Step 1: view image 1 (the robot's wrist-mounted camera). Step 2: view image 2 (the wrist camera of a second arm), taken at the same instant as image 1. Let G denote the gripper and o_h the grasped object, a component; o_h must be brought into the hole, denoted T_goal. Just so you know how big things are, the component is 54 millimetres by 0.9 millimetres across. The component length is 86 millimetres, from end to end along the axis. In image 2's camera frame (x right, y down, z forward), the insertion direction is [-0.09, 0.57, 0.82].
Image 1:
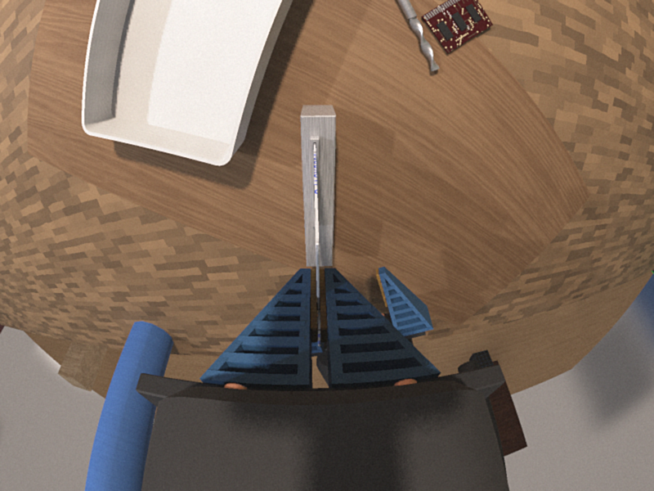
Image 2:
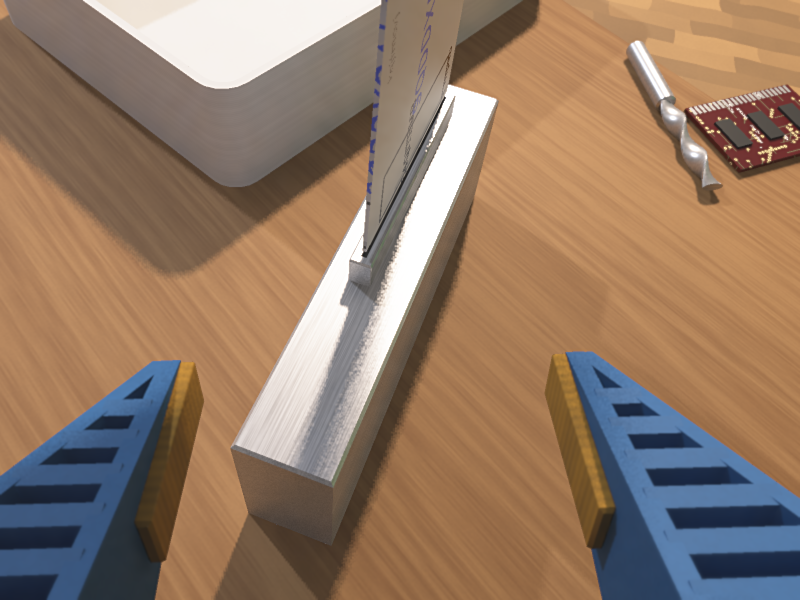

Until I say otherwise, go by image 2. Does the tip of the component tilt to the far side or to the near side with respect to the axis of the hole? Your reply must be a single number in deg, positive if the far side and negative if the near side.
0
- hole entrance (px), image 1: (315,186)
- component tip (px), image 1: (315,187)
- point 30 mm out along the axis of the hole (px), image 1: (315,213)
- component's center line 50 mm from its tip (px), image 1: (316,240)
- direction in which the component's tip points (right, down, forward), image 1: [-0.05, -0.63, 0.77]
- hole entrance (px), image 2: (408,168)
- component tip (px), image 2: (408,163)
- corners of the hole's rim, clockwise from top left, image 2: (440,98), (445,99), (368,254), (362,252)
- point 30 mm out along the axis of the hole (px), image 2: (423,53)
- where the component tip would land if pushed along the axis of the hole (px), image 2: (408,168)
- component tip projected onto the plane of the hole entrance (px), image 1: (315,186)
